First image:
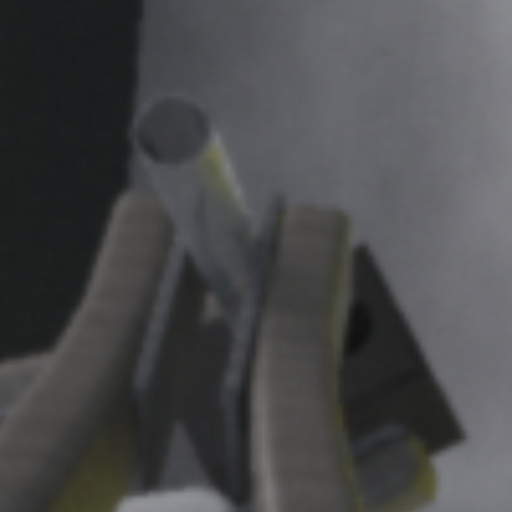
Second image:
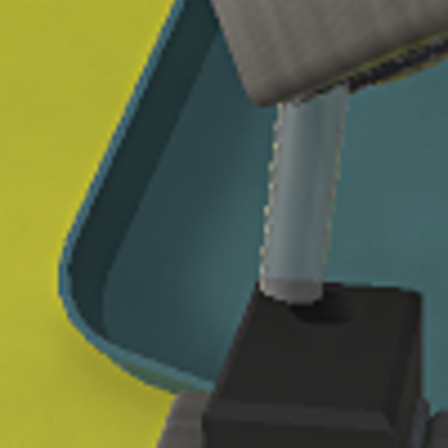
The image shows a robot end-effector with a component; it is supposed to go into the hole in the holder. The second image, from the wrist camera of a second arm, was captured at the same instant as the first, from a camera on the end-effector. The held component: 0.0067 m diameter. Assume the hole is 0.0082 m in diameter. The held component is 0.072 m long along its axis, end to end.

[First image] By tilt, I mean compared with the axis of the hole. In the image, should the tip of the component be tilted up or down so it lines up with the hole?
down
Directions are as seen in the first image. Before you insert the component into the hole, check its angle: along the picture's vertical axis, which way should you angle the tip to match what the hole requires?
Down
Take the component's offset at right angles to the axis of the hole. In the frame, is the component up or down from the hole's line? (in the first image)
It's down from the line in the frame.
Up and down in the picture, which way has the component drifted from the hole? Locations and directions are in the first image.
Down
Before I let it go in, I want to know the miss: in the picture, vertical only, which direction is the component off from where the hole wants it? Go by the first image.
Down
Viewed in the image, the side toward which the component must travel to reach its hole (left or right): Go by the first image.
Right
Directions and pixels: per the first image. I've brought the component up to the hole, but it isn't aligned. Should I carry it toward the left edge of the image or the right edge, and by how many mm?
The right edge, 8.3 mm
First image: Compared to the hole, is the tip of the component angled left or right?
Left.
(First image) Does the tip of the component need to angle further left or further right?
Further right
